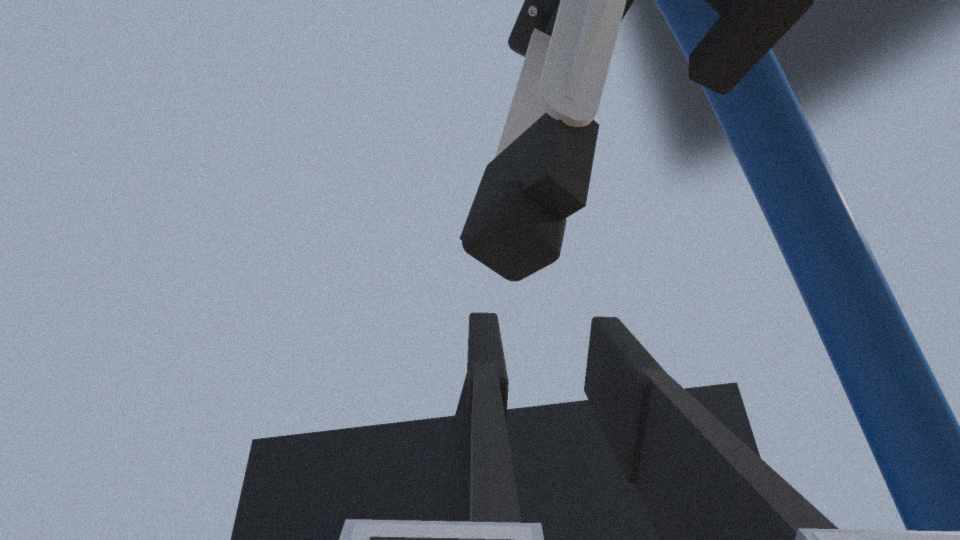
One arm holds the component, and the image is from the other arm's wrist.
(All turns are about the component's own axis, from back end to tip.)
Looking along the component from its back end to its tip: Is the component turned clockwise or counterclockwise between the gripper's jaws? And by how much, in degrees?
16.7° counterclockwise
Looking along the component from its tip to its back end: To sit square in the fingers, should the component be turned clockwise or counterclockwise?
Counterclockwise
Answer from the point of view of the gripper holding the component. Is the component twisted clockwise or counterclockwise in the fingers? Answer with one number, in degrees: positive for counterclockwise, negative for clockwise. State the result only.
16.7
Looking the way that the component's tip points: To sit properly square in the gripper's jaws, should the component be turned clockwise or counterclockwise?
Clockwise
